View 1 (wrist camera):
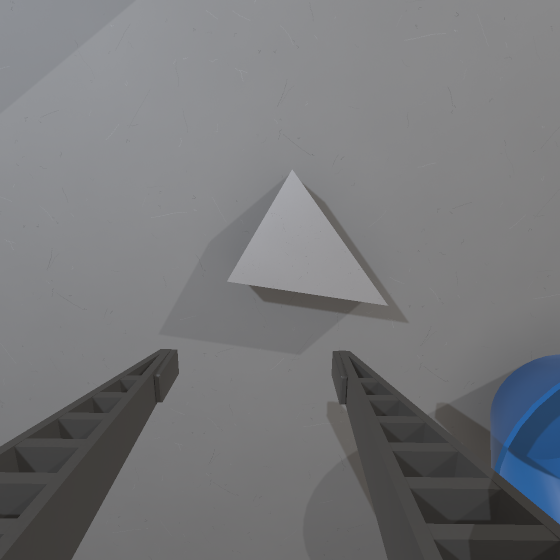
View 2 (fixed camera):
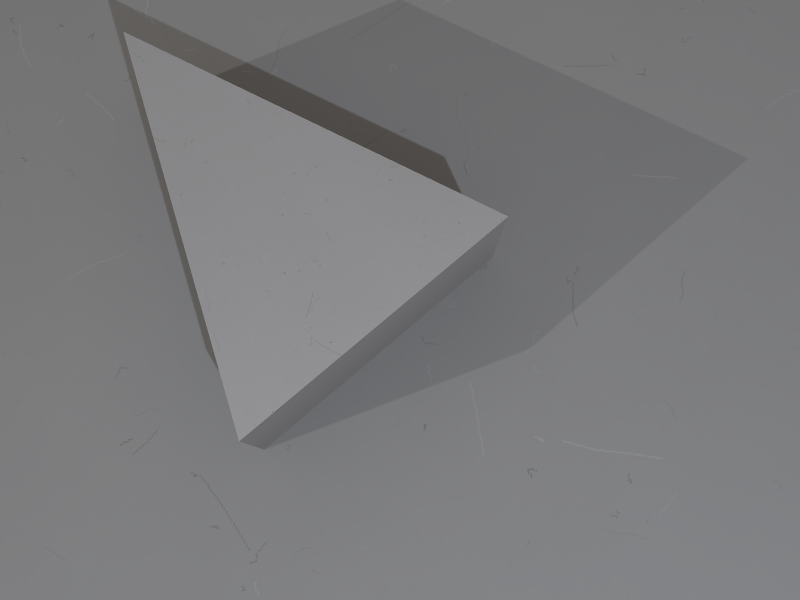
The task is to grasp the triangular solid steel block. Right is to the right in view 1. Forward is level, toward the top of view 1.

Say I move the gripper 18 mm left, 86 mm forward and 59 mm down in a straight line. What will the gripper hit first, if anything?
Nothing
